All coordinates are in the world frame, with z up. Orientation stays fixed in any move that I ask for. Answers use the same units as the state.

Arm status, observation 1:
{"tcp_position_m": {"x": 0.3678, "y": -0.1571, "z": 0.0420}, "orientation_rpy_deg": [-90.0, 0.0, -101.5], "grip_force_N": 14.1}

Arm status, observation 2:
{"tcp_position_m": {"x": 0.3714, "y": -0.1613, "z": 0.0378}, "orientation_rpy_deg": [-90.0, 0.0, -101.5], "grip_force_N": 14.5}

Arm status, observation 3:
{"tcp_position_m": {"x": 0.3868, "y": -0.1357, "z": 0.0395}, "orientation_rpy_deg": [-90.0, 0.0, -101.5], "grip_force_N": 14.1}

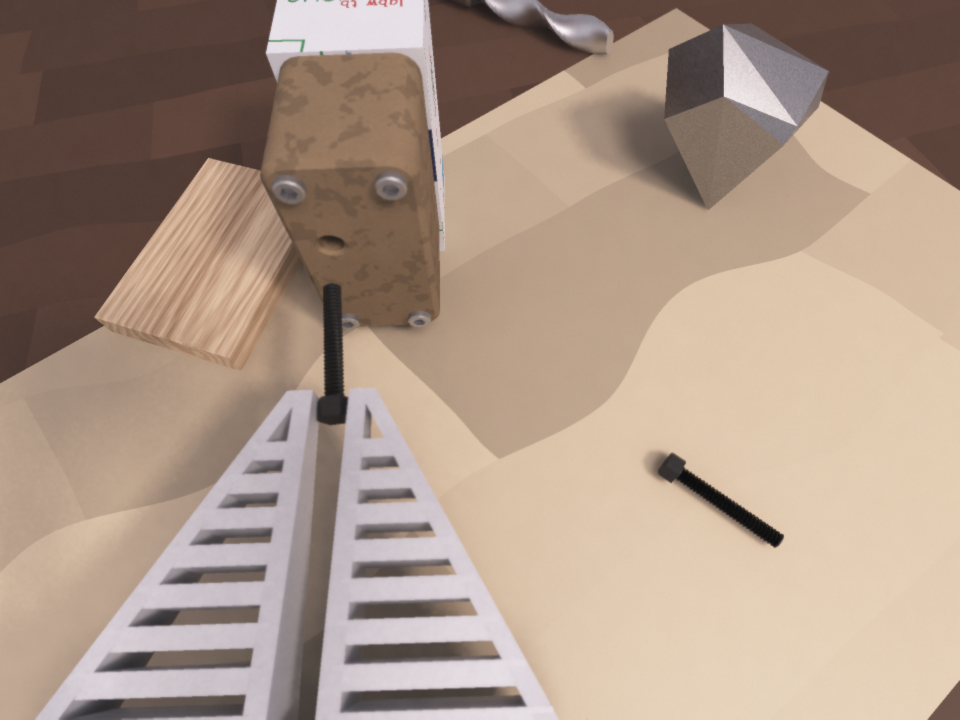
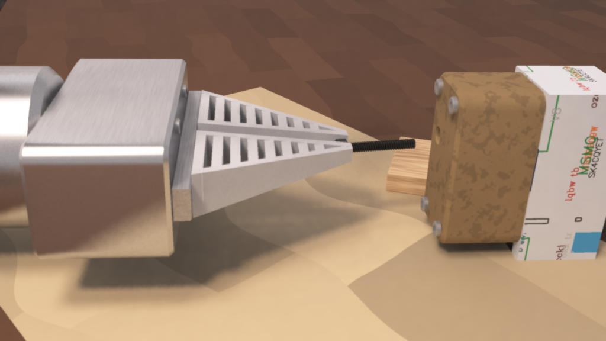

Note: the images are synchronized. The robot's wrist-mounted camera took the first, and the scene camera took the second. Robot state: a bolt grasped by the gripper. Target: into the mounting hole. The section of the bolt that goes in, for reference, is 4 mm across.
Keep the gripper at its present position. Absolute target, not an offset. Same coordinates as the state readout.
{"x": 0.3868, "y": -0.1357, "z": 0.0395}
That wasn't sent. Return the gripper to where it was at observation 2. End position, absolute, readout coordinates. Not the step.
{"x": 0.3714, "y": -0.1613, "z": 0.0378}
